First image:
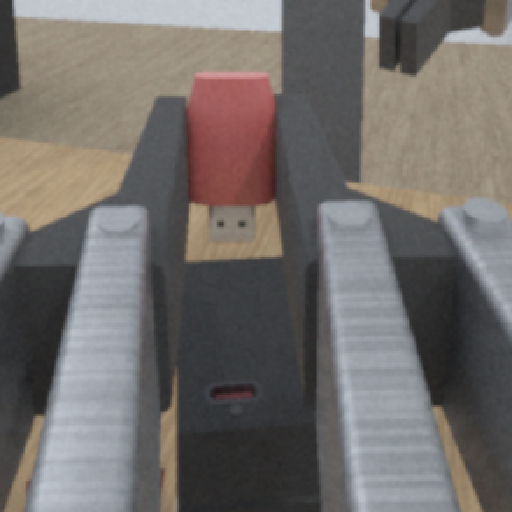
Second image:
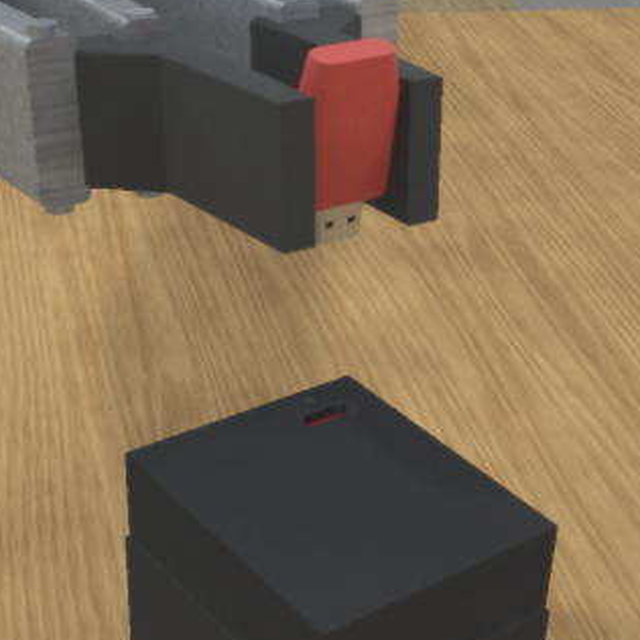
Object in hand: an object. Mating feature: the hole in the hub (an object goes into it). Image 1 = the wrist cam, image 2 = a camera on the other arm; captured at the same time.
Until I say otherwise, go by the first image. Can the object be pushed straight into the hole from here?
No. Tilt the object's tail end 7° towards the camera, pivoting on its tip. Turn it 4° counterclockwise, as seen from its tail end. Then slide it straight in.
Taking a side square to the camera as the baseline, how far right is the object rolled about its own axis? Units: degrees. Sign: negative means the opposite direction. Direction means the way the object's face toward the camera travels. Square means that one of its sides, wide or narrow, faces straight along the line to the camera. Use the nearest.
1
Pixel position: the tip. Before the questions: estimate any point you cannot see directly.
(231, 239)
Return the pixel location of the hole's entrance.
(233, 392)
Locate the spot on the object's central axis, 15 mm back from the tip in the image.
(231, 153)
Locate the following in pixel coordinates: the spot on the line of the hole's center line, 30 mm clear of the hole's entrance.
(231, 240)
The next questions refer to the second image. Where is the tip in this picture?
(333, 237)
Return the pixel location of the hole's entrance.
(326, 415)
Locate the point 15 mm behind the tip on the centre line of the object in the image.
(343, 144)
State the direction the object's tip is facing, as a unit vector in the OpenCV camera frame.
[-0.12, 0.75, 0.65]
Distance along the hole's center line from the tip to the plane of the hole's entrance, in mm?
30.2 mm
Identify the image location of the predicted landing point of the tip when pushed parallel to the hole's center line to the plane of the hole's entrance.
(326, 415)
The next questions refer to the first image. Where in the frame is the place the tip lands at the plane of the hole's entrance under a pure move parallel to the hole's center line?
(233, 392)
